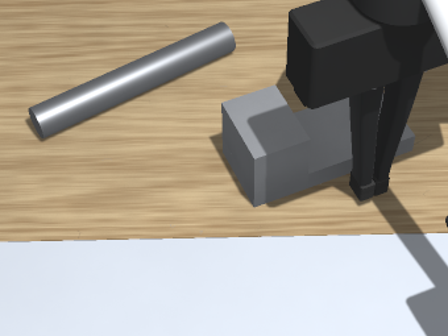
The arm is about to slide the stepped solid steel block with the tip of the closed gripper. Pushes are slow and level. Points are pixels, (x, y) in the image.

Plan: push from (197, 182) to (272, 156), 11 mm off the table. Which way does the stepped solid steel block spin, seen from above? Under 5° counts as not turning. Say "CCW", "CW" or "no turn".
no turn
